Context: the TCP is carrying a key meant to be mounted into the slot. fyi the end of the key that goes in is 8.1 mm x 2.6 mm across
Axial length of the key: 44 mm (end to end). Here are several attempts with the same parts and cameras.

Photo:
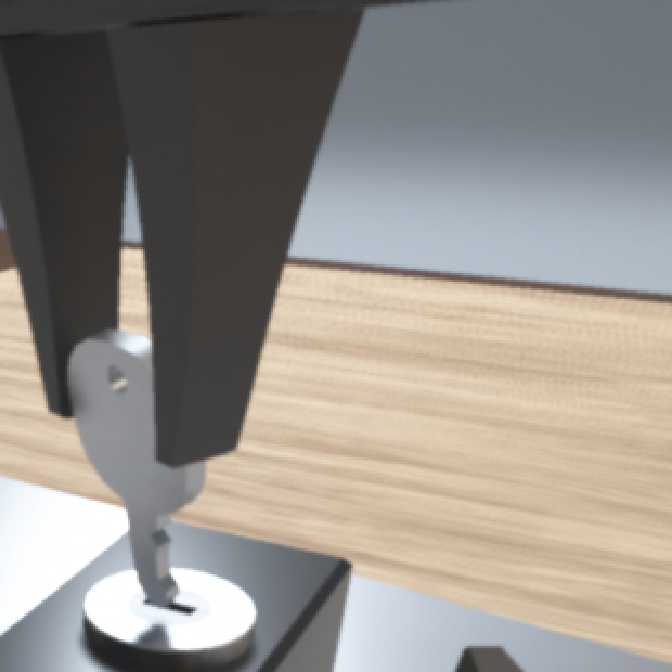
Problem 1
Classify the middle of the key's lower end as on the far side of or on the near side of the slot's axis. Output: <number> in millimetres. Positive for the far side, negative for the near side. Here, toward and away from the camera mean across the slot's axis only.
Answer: -3.7

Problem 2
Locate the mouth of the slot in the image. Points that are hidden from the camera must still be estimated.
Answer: (169, 605)

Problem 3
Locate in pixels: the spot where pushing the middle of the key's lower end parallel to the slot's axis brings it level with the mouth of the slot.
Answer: (160, 616)

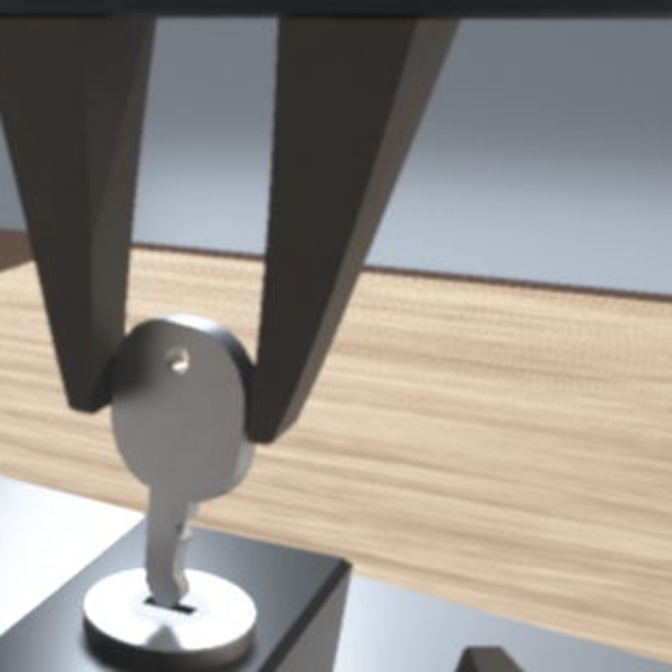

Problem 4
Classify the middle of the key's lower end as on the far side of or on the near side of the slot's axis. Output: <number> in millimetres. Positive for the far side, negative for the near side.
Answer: -4.0

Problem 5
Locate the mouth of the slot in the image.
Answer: (169, 605)

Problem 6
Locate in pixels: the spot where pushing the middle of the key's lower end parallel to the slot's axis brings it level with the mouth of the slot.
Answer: (165, 617)

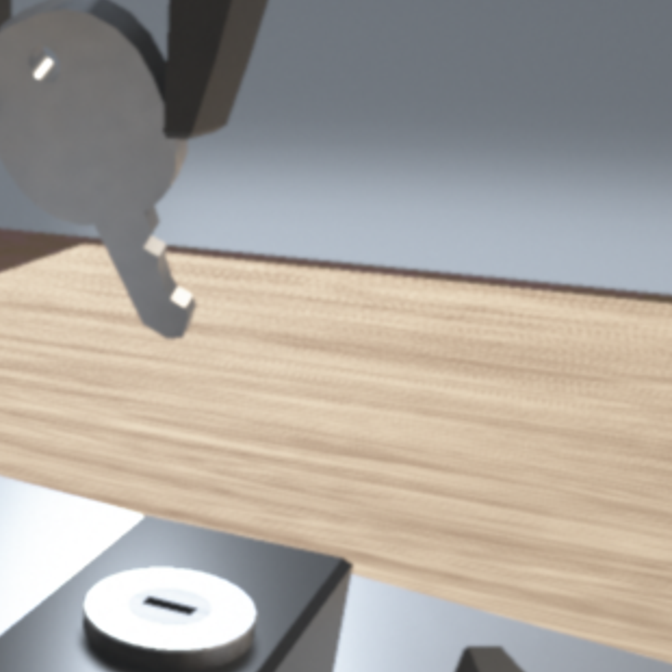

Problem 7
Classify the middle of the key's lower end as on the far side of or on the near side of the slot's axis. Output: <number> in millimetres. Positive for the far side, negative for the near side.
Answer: -2.2

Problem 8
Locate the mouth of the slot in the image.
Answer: (169, 605)

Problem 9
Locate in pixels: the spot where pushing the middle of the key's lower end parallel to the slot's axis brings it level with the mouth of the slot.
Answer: (158, 611)

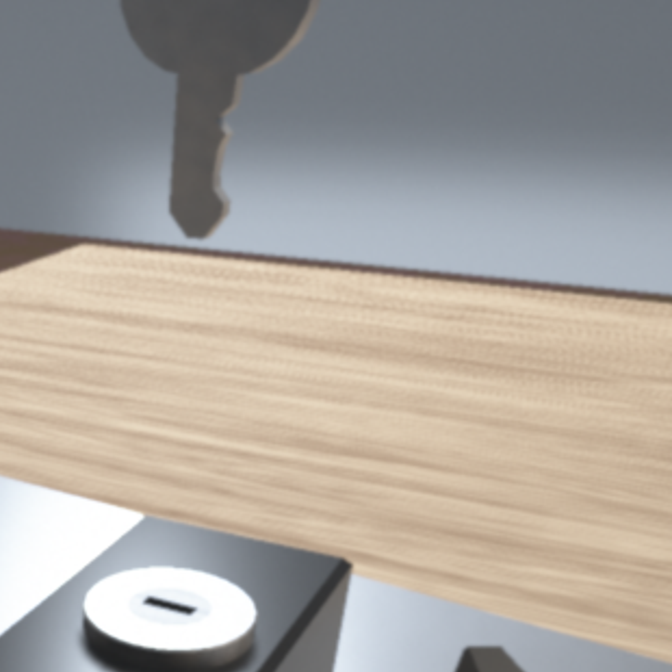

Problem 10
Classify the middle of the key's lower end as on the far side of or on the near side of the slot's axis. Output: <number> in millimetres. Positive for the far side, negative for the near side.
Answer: 0.0

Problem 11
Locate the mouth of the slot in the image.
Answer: (169, 605)

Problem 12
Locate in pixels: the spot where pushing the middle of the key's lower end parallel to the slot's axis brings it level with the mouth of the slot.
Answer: (169, 605)

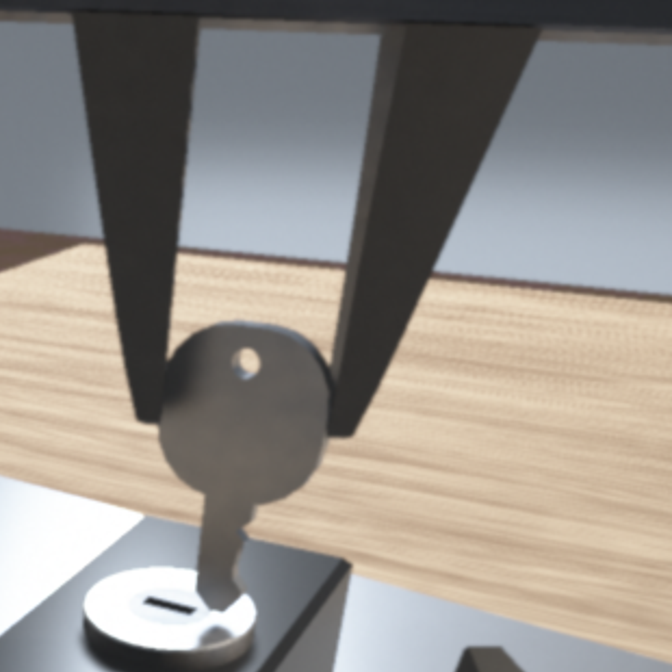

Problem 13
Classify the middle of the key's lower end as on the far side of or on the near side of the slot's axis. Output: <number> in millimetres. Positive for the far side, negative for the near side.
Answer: -3.2

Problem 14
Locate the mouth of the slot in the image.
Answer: (169, 605)

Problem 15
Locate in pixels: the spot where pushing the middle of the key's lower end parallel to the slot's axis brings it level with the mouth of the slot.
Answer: (217, 619)

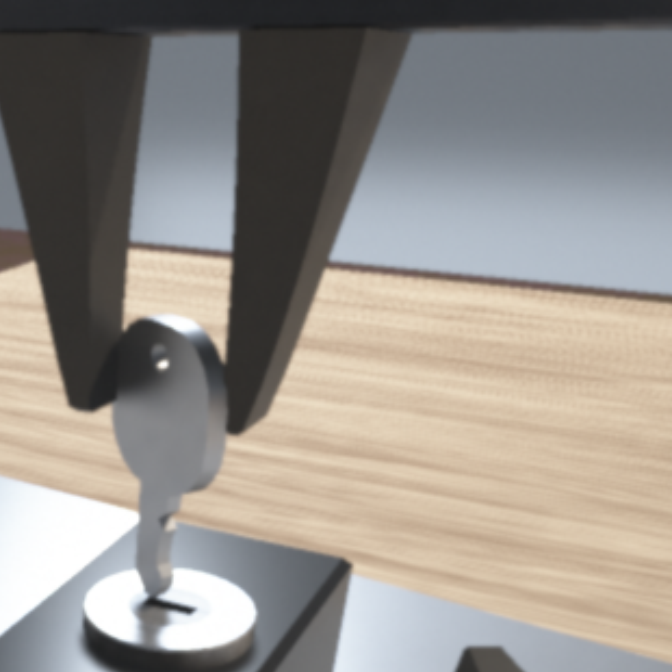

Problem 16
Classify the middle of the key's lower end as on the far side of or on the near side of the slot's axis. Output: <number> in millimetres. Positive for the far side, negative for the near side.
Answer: +2.7

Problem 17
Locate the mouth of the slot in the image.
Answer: (169, 605)

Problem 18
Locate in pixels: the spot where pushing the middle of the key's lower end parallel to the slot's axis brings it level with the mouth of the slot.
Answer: (154, 597)

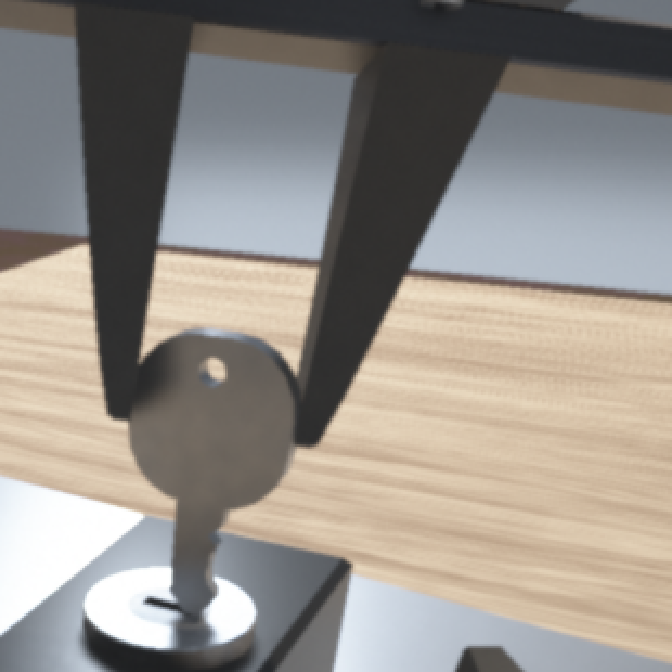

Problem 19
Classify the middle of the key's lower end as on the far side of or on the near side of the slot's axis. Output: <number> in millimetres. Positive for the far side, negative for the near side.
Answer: -1.7

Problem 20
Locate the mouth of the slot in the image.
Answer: (169, 605)

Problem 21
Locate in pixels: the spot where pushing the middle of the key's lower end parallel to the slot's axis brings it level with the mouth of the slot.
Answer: (194, 612)

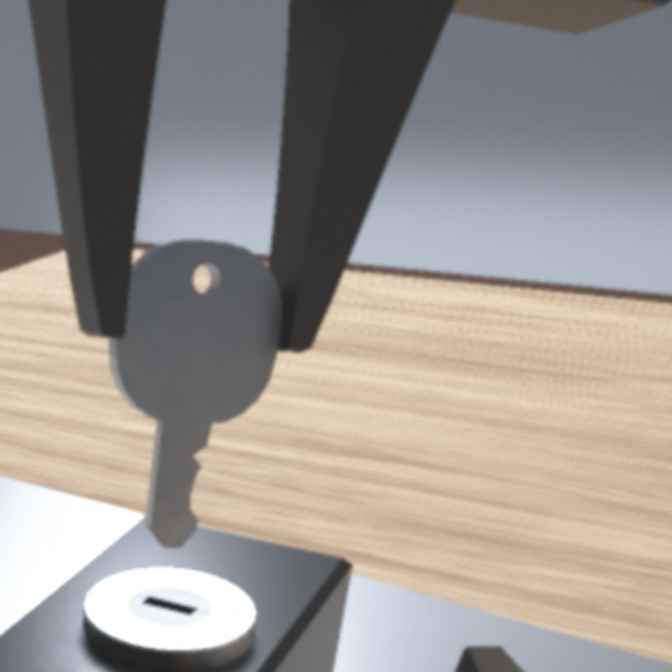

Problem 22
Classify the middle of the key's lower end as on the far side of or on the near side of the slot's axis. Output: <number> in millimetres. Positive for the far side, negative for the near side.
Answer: -3.0

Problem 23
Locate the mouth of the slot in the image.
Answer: (169, 605)

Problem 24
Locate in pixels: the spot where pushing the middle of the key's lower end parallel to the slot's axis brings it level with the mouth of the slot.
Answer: (165, 614)
